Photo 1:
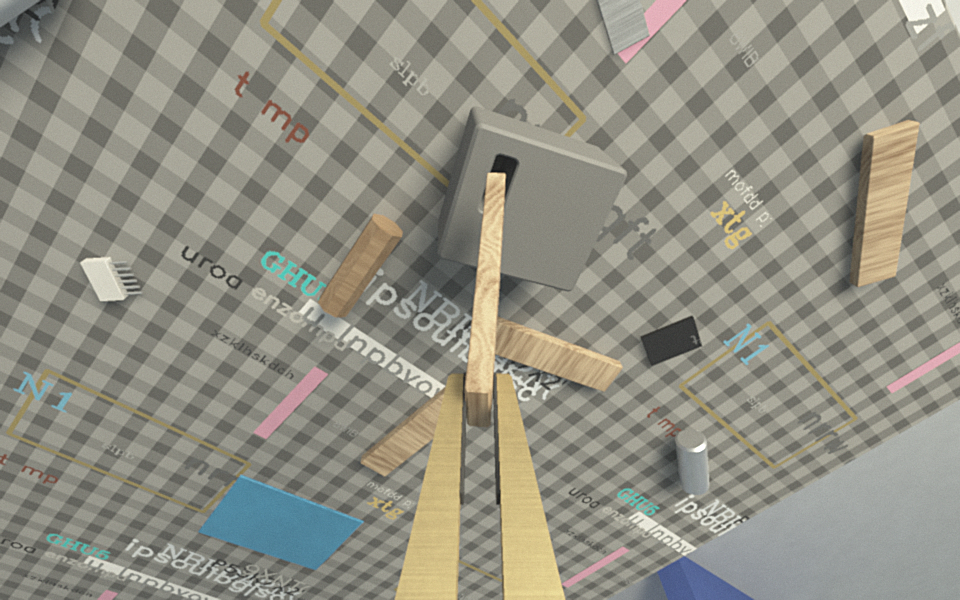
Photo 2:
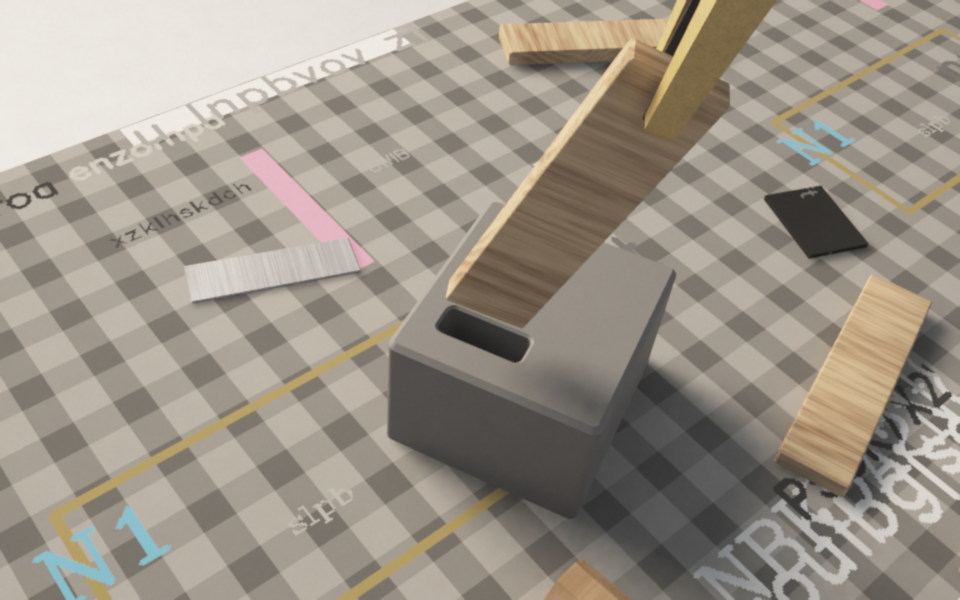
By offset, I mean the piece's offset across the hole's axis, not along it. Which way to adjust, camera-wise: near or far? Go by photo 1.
Far.
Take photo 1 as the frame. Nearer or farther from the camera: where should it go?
farther
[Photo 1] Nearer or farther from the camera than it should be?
nearer
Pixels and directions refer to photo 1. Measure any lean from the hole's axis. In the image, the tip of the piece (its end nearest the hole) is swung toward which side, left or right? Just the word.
right
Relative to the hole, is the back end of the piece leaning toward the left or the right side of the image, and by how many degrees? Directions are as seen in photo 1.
Toward the left side, 13 degrees
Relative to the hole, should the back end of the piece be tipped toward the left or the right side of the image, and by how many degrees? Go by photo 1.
Toward the right side, 13 degrees
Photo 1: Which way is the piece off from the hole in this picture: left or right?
left
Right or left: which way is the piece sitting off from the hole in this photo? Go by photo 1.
left
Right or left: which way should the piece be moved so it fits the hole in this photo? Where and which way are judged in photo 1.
right
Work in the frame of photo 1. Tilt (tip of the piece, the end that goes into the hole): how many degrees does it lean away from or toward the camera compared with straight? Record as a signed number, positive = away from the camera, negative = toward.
-17°
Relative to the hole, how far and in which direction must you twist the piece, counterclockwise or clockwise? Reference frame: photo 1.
Twist it 18° clockwise.
